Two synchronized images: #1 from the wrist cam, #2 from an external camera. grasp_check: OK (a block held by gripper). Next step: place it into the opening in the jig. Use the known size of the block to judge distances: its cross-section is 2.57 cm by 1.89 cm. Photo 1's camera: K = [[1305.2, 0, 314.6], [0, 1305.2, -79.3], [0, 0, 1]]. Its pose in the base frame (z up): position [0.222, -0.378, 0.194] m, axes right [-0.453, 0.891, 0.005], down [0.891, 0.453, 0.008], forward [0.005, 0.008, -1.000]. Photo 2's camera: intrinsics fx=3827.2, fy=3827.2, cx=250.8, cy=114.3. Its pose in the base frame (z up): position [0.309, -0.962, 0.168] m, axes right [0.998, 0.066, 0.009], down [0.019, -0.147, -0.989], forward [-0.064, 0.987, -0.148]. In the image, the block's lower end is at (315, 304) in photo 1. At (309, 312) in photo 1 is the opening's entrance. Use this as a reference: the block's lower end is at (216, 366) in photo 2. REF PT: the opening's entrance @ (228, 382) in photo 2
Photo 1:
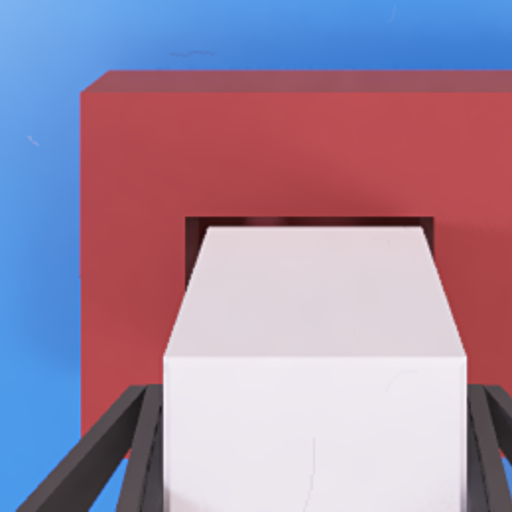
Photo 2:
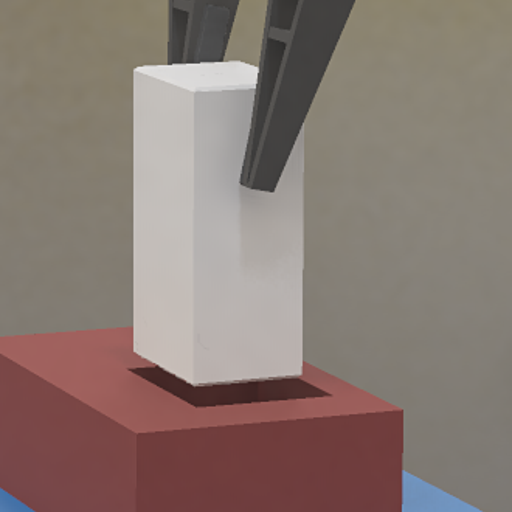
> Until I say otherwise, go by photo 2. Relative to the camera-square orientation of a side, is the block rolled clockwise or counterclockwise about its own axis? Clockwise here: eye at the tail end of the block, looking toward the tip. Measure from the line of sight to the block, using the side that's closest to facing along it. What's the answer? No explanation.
counterclockwise

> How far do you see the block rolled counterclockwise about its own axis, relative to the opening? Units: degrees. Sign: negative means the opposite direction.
0

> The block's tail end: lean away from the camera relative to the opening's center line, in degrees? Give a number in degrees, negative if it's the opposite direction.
0

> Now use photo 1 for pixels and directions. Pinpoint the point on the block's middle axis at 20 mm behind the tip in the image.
(315, 359)

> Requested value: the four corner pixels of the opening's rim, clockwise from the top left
(185, 216), (434, 216), (433, 408), (185, 408)

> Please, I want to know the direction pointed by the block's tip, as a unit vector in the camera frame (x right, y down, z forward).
[0.00, 0.00, 1.00]

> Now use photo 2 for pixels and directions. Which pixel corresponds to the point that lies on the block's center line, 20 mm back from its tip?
(217, 245)

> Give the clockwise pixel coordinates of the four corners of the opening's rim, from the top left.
(125, 368), (258, 358), (334, 395), (196, 407)

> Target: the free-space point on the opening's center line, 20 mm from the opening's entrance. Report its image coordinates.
(229, 260)

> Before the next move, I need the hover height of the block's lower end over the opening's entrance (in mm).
2.6

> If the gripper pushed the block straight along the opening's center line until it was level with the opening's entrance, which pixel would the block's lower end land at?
(216, 382)

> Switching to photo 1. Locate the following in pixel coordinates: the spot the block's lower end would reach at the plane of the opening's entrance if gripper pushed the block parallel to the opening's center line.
(314, 297)

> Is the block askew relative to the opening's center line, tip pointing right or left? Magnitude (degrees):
0 degrees
